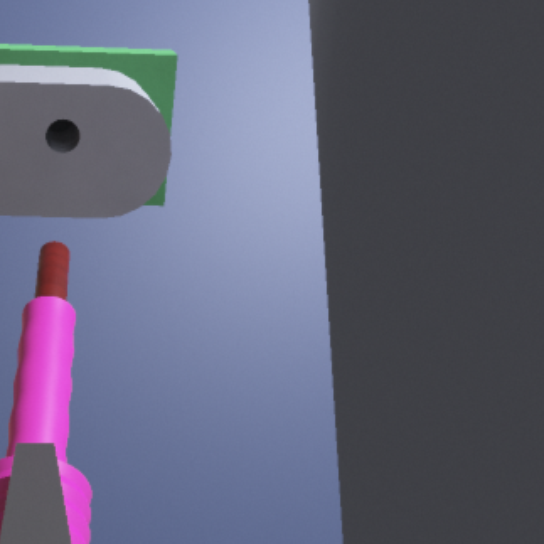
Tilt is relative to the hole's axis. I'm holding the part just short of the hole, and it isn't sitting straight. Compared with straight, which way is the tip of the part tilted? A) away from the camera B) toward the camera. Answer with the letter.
B

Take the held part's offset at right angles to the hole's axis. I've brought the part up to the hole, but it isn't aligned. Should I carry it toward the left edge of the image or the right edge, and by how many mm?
The right edge, 5 mm

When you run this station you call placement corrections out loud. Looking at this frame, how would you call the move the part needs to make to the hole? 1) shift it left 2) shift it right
2

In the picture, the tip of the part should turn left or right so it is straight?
left

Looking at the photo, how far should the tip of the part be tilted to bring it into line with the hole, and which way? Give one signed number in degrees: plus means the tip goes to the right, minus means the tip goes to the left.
-9°

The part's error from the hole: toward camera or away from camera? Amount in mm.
Away from camera, 16 mm.

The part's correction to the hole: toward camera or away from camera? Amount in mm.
Toward camera, 16 mm.
